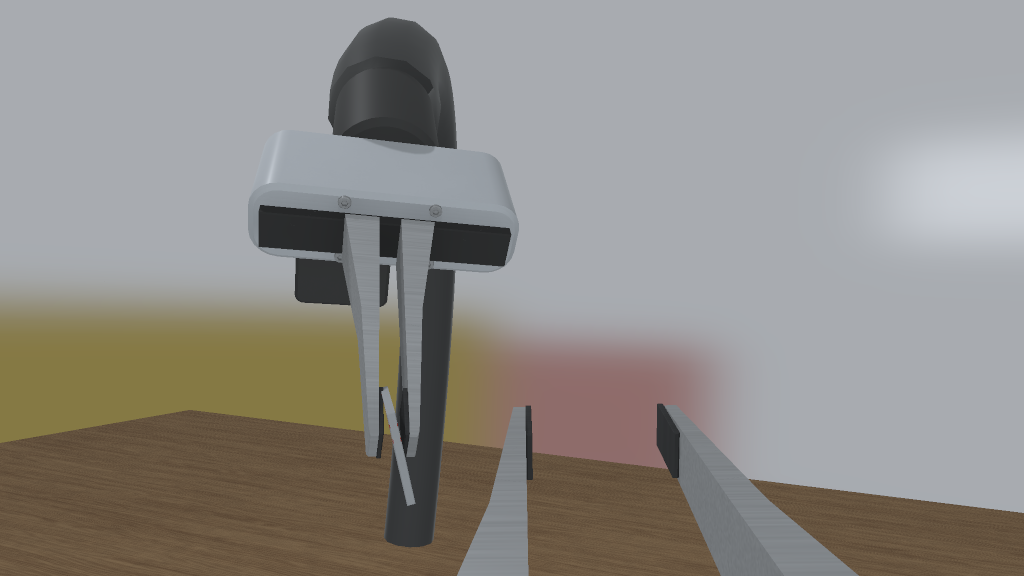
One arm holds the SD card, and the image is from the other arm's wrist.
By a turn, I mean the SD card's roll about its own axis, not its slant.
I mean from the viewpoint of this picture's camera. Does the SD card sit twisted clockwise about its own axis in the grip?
no
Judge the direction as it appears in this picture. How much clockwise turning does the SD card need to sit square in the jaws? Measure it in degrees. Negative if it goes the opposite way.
17
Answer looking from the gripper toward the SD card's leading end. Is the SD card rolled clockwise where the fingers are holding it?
yes
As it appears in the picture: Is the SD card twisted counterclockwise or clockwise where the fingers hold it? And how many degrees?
counterclockwise, 17°
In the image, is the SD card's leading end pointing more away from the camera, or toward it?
toward
